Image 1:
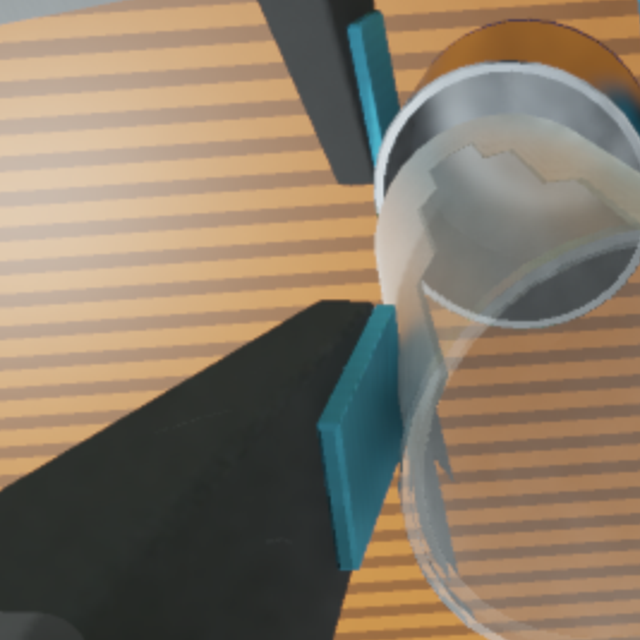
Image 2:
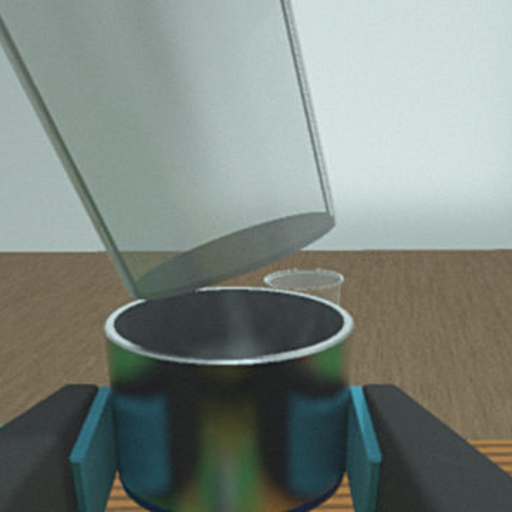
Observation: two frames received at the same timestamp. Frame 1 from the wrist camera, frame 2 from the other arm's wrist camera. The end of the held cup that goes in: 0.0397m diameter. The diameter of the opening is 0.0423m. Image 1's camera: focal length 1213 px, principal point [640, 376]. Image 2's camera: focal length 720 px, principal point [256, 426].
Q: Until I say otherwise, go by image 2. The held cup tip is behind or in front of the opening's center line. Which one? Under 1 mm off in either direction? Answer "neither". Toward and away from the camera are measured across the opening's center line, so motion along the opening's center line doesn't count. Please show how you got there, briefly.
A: Image 2: tip at [232, 255], opening at [229, 318]
Image 1: tip at [506, 241], opening at [514, 202]
Let g be the gap along the axis, d the offset away from image 2's camera, and s the offset to the right in image 2
s ≈ 0.7 mm
In image 2 it looks 11.2 mm out along the axis: 0.96 g + 0.29 d = 11.2
In image 1 it looks 6.1 mm out along the axis: 0.35 g + 0.84 d + 0.41 s = 6.1
Solving: g = 11.0 mm, d = 2.4 mm
Answer: Behind
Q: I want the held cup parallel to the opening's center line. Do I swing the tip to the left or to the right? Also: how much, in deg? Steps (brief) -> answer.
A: Tip at [232, 255]
30 mm back along its center line: [169, 81]
If it were straight, that would be at [228, 69]
The difference has a component of 59.7 px to the left
At about 6.14 px/mm, that's 59.7 / 6.14 = 9.7 mm
Its rear end leans asin(9.7 / 30) = 19° that way, so its tip points to the right
Answer: Left, 19°
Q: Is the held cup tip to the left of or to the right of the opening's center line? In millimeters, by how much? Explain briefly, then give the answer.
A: Tip at [232, 255], opening at [229, 318]
Gap along the axis ≈ 11.1 mm
Pushed straight in, it lands at [233, 314]
Its miss has a component of 3.6 px to the right
Scale that way ≈ 5.39 px/mm
Offset = 3.6 / 5.39 = 0.7 mm
Answer: Right, 0.7 mm
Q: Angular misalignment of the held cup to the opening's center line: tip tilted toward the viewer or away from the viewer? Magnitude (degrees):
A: Toward, 2°
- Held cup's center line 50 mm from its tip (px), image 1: [599, 383]
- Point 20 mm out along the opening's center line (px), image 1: [501, 249]
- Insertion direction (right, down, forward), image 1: [0.01, -0.47, 0.88]
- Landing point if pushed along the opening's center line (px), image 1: [513, 216]
